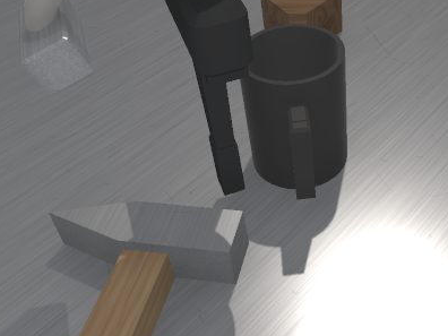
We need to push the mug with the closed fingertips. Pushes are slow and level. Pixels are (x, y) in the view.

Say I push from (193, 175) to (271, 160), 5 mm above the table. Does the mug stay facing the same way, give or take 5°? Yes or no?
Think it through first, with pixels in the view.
In the view, it goes mostly right.
The center of mass is at (297, 119). Projected to the push's height, it's at (300, 155).
The push's line passes through the center of mass.
Pushing right, through the center of mass, slides it with almost no turn.
Answer: Yes
